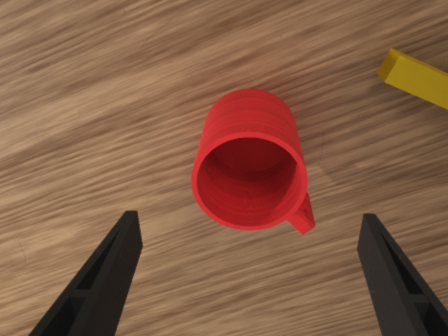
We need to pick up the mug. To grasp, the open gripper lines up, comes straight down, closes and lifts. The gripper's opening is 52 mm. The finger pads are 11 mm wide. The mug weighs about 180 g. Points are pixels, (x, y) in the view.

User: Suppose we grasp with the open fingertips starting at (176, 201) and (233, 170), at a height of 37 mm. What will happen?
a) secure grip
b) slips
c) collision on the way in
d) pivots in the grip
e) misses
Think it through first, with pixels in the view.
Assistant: Way in: clear.
The fingers overlap it by 39 mm from their tips.
Width at the pads: 4 mm
Once gripped, the pads press on it head-on.
Weight: about 180 g
Center of mass: (255, 157), 36 mm horizontally from the middle of where it's gripped
The pads can hold that.
Answer: a
